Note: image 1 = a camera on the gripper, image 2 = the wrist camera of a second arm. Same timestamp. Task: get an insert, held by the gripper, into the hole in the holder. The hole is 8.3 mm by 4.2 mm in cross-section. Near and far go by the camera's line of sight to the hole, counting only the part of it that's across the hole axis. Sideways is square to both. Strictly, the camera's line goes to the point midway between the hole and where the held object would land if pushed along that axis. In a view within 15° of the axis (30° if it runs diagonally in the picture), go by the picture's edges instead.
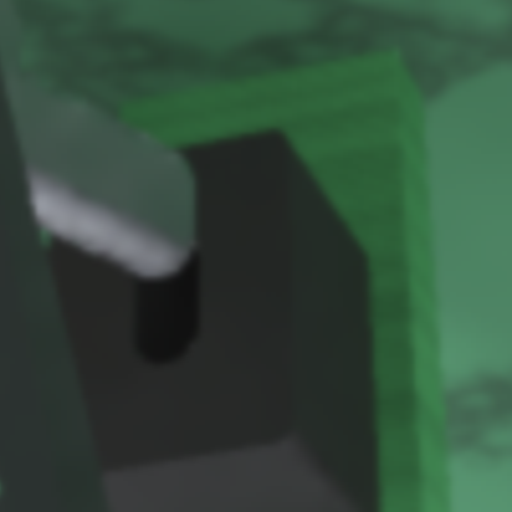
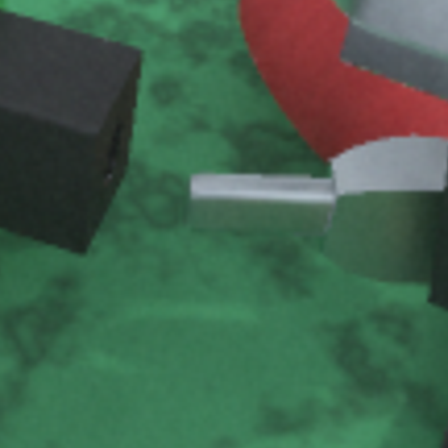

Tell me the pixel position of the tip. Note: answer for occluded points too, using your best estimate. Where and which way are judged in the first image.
x=173, y=219

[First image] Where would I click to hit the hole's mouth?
x=166, y=297

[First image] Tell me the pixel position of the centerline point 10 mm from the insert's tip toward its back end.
x=55, y=159

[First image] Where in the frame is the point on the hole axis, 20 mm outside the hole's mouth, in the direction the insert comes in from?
x=41, y=154

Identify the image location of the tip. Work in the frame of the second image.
x=186, y=201

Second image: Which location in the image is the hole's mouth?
x=113, y=153

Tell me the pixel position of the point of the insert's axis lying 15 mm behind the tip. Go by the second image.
x=318, y=207

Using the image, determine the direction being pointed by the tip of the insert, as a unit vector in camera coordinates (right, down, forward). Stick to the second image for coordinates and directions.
[-1.00, -0.04, -0.02]

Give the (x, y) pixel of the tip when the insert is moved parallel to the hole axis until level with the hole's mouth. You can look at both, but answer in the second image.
x=101, y=175

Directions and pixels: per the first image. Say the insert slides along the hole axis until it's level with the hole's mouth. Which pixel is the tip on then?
x=230, y=289

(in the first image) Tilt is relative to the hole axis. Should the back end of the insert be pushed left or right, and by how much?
Right, 17°

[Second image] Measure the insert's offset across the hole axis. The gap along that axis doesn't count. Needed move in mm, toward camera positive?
-3.2 mm

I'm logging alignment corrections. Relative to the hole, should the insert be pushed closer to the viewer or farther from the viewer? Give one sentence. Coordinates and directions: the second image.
It should be pushed farther from the viewer.
